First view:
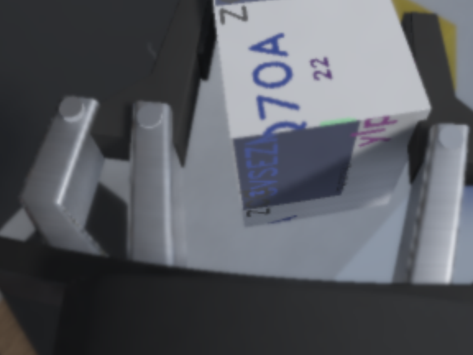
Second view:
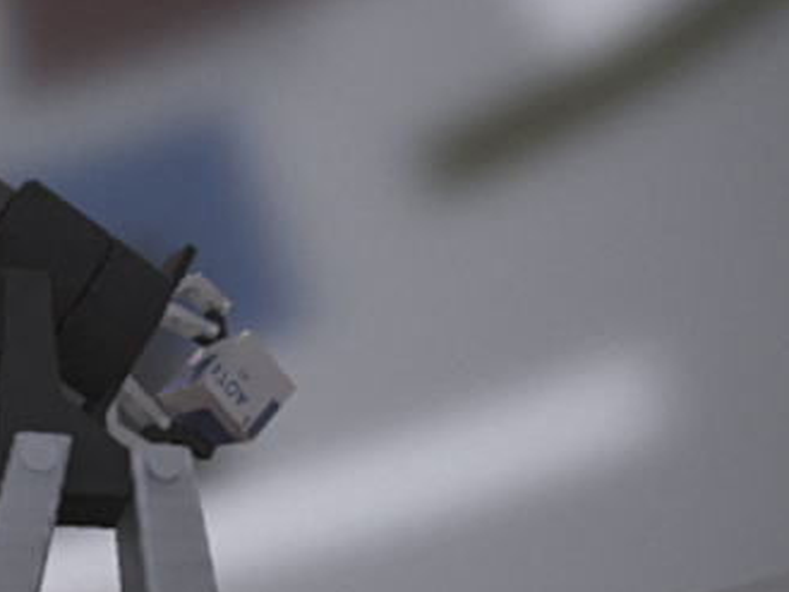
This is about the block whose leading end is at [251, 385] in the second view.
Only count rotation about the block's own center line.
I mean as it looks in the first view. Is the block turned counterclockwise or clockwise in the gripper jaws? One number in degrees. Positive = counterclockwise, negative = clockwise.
14

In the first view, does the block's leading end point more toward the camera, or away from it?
Away

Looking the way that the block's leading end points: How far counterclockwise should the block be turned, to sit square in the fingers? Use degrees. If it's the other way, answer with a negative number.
-14

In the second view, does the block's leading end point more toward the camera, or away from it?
Toward
